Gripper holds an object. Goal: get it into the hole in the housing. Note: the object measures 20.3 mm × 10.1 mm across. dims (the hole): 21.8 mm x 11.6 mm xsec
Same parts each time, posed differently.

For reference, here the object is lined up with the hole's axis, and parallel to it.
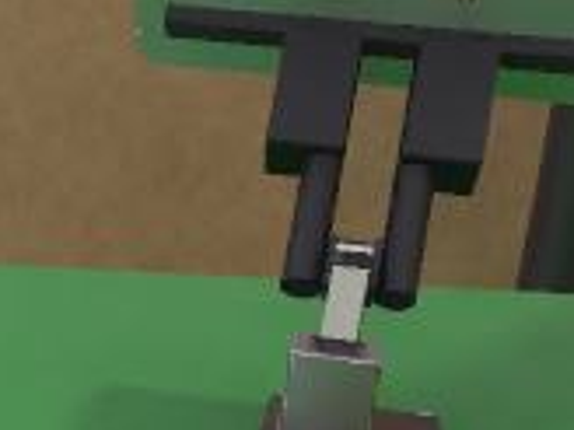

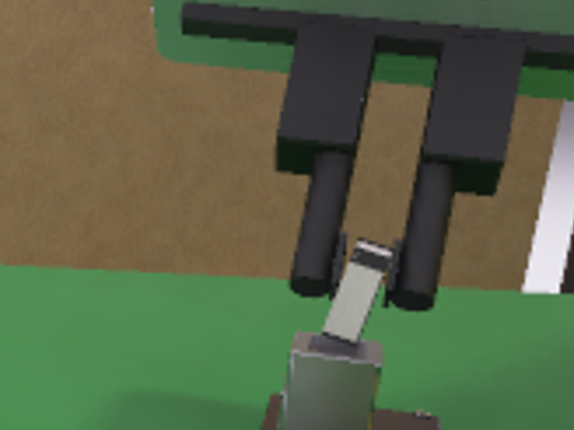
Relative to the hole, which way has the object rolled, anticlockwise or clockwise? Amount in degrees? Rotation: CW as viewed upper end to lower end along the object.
clockwise, 2°
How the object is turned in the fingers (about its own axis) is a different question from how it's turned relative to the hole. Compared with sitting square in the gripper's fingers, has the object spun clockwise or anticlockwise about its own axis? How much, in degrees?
0°
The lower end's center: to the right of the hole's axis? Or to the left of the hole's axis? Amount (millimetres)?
right, 0.2 mm
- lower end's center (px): (340, 336)
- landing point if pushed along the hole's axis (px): (337, 349)

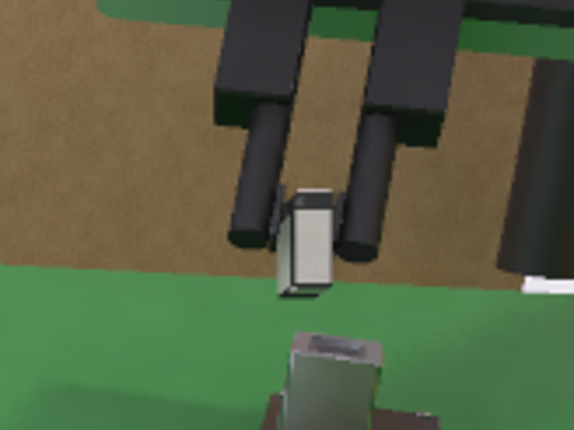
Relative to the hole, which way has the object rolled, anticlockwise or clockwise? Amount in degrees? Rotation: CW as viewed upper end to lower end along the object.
anticlockwise, 14°
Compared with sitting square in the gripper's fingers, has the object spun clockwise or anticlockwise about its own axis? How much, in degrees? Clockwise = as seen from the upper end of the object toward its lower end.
anticlockwise, 13°
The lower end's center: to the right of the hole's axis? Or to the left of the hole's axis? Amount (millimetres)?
left, 11.1 mm
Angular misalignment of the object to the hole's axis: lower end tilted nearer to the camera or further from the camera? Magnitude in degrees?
nearer, 18°
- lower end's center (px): (305, 294)
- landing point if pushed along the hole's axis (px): (295, 347)

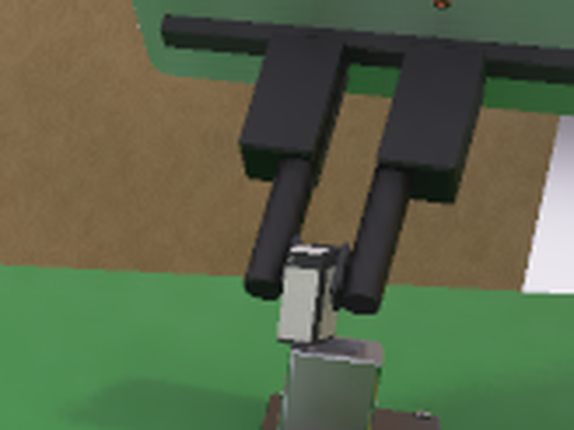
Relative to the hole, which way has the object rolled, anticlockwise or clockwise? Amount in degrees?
clockwise, 17°
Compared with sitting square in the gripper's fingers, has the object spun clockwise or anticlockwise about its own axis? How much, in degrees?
clockwise, 7°
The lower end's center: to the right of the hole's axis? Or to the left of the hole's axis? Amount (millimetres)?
left, 8.9 mm
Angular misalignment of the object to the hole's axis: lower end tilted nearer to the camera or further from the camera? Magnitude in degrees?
nearer, 1°
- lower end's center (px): (305, 340)
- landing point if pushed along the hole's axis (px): (305, 342)

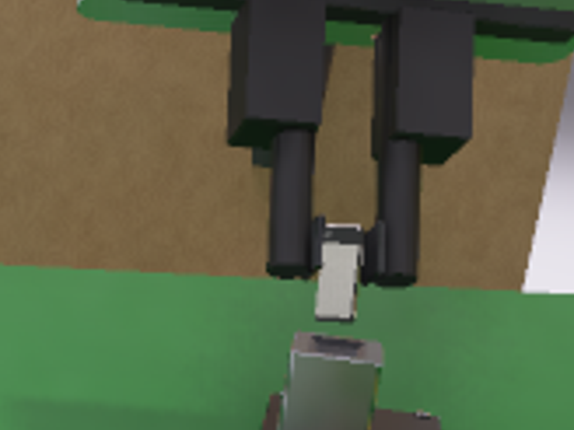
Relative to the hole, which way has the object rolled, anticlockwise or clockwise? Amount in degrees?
clockwise, 3°
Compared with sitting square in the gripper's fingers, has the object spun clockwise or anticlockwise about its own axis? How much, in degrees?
clockwise, 21°
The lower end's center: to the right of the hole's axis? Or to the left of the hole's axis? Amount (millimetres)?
left, 1.9 mm
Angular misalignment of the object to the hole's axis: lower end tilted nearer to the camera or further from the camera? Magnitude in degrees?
nearer, 9°
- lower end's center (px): (335, 321)
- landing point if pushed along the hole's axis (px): (330, 345)

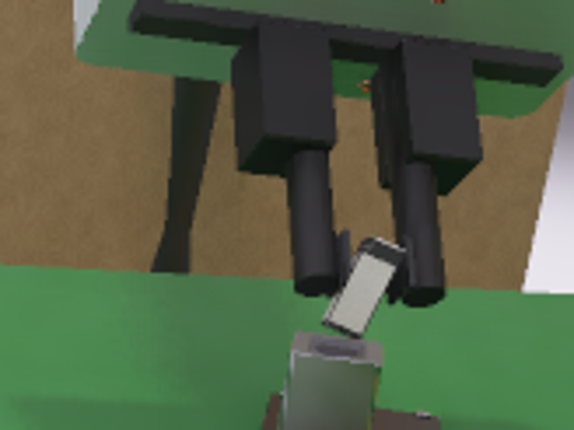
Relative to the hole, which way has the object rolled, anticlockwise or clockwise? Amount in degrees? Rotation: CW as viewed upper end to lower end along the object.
anticlockwise, 4°
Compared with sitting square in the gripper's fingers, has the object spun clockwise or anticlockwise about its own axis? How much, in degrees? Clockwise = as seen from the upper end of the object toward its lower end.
clockwise, 20°
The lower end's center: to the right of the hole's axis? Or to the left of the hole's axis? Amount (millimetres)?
0.0 mm
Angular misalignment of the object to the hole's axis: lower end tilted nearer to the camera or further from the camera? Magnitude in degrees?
nearer, 11°
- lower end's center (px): (340, 332)
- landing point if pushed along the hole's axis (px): (336, 350)

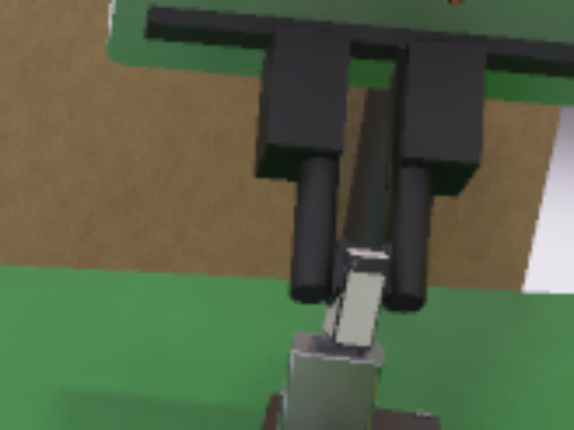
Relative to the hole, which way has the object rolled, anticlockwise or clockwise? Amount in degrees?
anticlockwise, 11°
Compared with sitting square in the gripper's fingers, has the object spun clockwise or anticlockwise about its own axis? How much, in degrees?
0°
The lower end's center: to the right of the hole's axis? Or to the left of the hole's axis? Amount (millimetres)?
right, 2.1 mm
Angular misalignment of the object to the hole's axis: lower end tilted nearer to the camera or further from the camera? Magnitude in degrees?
0°
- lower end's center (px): (346, 342)
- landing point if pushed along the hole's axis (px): (345, 347)

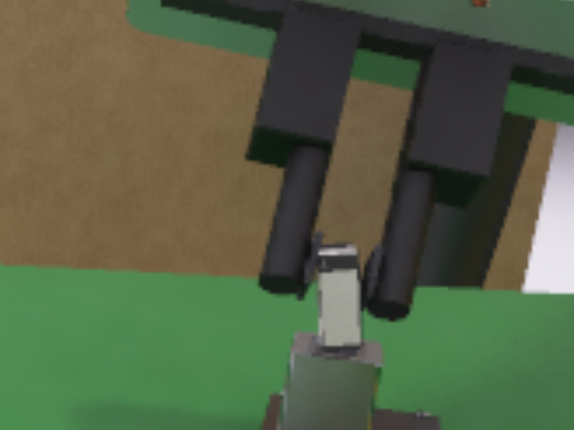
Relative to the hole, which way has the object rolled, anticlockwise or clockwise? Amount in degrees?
anticlockwise, 5°
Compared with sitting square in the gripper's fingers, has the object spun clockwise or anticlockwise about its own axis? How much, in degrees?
clockwise, 1°
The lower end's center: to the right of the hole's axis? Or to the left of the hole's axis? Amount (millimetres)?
right, 0.7 mm
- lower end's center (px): (340, 344)
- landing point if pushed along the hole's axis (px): (338, 355)
